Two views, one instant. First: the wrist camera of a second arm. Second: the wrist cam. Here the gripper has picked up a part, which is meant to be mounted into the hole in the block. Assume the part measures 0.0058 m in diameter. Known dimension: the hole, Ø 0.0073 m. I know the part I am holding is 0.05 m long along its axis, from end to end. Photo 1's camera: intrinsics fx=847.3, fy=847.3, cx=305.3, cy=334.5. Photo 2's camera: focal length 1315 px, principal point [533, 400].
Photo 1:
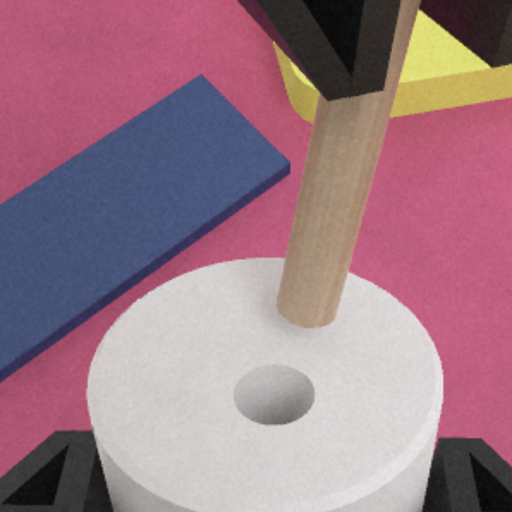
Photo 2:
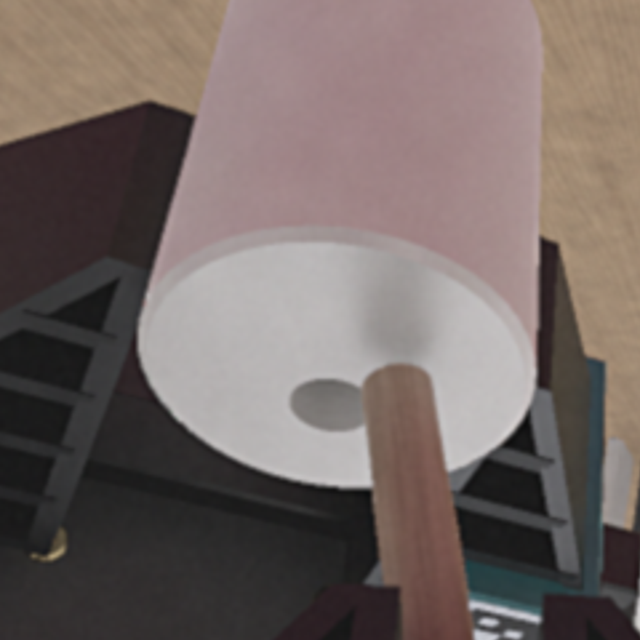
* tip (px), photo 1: [305, 313]
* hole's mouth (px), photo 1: [274, 394]
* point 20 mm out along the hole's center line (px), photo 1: [270, 210]
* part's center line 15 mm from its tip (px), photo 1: [338, 174]
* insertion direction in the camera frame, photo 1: [-0.01, 0.72, 0.70]
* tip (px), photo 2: [396, 380]
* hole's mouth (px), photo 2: [331, 405]
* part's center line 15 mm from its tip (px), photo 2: [418, 535]
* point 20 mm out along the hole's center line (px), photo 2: [301, 610]
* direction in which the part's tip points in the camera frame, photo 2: [-0.17, -0.77, 0.62]
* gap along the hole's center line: 2.2 mm
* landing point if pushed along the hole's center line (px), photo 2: [398, 359]
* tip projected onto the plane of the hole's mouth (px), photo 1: [304, 330]
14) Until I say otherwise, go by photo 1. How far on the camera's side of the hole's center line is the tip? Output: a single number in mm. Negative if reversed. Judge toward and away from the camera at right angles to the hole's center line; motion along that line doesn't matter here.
-8.2
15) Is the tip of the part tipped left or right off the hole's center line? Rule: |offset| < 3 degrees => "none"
left
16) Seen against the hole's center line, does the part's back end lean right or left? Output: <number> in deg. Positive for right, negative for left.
10
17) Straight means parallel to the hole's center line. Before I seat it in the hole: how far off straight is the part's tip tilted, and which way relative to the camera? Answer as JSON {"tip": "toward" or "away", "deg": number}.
{"tip": "toward", "deg": 4}
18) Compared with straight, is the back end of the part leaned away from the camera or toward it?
Away from the camera
